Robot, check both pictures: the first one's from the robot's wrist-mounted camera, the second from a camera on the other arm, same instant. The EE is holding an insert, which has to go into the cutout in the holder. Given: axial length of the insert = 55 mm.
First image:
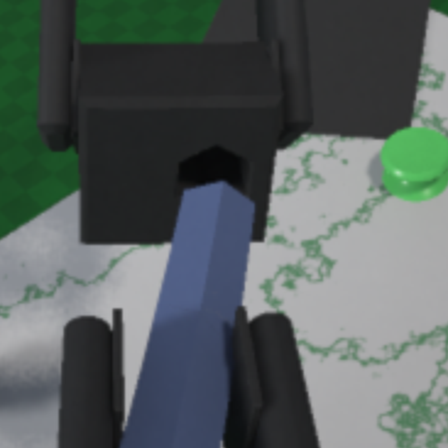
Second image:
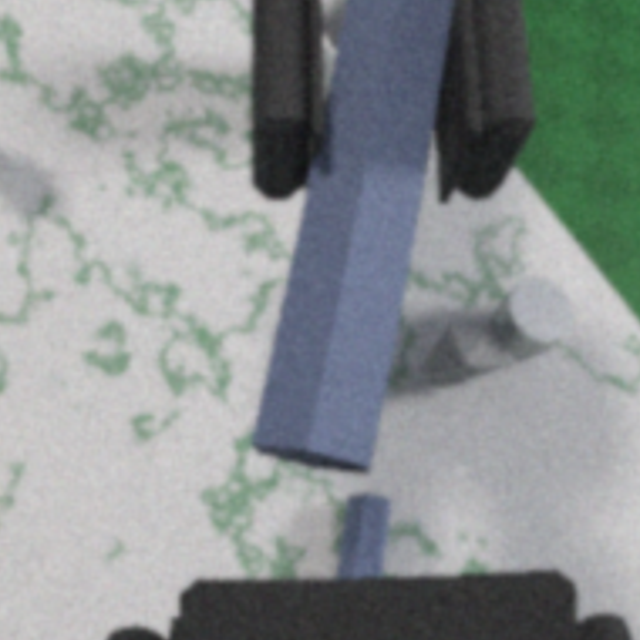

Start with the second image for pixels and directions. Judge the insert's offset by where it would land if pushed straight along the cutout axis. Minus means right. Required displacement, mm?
1 mm

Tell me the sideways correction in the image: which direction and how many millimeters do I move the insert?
Left, 1 mm

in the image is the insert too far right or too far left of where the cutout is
too far right

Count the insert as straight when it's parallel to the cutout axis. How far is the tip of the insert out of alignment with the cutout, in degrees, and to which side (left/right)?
12 degrees, left

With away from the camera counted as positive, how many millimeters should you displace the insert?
2 mm
